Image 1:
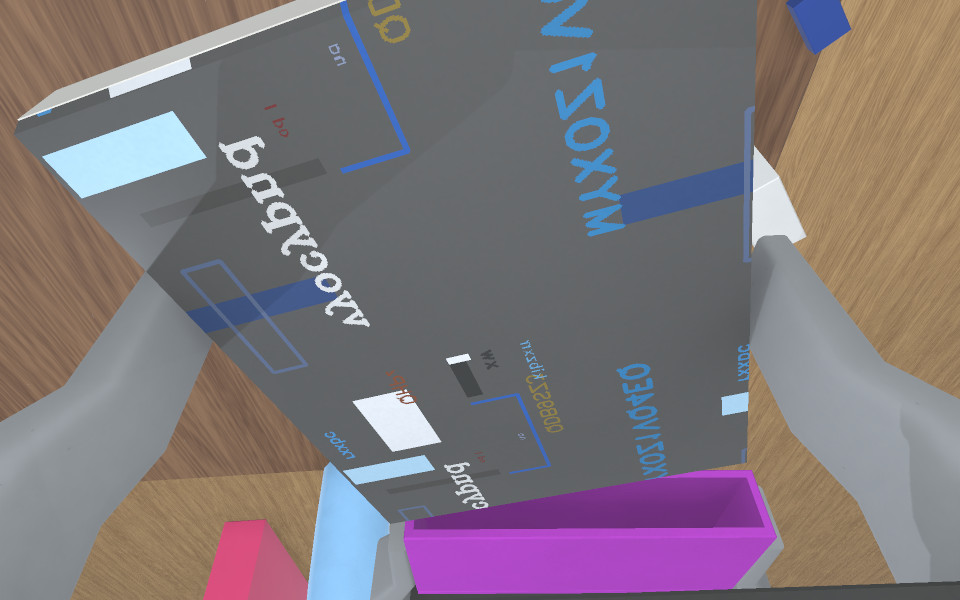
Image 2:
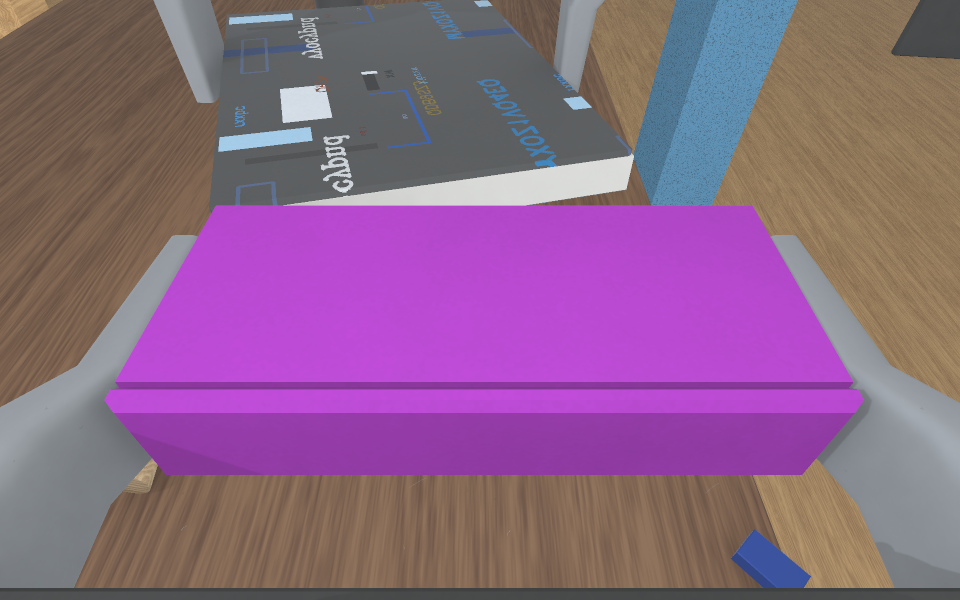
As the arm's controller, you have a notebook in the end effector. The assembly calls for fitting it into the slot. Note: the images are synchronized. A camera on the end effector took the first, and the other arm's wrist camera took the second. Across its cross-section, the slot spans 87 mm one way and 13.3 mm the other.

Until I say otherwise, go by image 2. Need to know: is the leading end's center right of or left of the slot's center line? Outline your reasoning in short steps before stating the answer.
Leading end at [441, 201], slot at [484, 244]
Gap along the axis ≈ 13.4 mm
Pushed straight in, it lands at [437, 244]
Its miss has a component of 46.7 px left
Scale that way ≈ 5.47 px/mm
Offset = 46.7 / 5.47 = 8.5 mm
Answer: Left
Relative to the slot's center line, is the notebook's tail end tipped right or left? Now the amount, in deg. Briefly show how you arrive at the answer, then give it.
Leading end at [441, 201]
50 mm back along its center line: [396, 96]
If it were straight, that would be at [451, 89]
The difference has a component of 55.0 px left
At about 3.82 px/mm, that's 55.0 / 3.82 = 14.4 mm
Its tail end leans asin(14.4 / 50) = 17° that way, so its leading end points right
Answer: 17° left
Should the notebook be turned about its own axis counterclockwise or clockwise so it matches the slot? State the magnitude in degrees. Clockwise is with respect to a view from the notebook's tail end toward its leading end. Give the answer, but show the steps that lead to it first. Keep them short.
Across its leading end, its midline runs from [220, 234] to [627, 173]
Matched to the slot, that would run from [222, 239] to [628, 168]
So it's rolled about 2° counterclockwise
Answer: 2° clockwise
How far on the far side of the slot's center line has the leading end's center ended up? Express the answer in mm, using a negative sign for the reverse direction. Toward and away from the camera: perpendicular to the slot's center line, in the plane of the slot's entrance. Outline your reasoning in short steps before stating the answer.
Image 2: leading end at [441, 201], slot at [484, 244]
Image 1: leading end at [556, 476], slot at [585, 502]
Let g be the gap along the axis, d the offset away from image 2's camera, and s the offset to the right in image 2
s ≈ -8.5 mm
In image 2 it looks 8.5 mm out along the axis: 0.64 g - 0.77 d - 0.05 s = 8.5
In image 1 it looks 3.4 mm out along the axis: 0.45 g + 0.81 d + 0.37 s = 3.4
Solving: g = 13.4 mm, d = 0.6 mm
Answer: 0.6
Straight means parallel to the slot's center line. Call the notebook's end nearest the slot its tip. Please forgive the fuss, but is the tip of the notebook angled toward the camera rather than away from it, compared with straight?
Yes
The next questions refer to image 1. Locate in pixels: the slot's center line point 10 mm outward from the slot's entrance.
[590, 484]
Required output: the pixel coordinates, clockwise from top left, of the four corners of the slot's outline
[417, 479], [746, 477], [764, 527], [413, 529]
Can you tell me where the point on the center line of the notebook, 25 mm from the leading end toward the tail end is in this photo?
[530, 419]
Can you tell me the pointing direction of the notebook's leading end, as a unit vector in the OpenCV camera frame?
[0.30, 0.69, 0.65]
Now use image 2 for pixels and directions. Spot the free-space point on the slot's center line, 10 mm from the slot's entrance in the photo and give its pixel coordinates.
[484, 211]
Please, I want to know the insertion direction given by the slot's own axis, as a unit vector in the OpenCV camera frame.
[0.00, 0.71, -0.71]
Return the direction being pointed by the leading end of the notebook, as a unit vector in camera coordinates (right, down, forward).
[0.29, 0.67, -0.69]
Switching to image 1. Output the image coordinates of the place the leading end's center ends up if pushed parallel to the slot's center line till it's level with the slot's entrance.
[551, 502]
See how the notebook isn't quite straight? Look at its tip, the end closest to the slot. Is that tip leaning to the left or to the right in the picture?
Right
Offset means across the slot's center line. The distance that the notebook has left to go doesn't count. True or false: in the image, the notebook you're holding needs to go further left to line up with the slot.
False
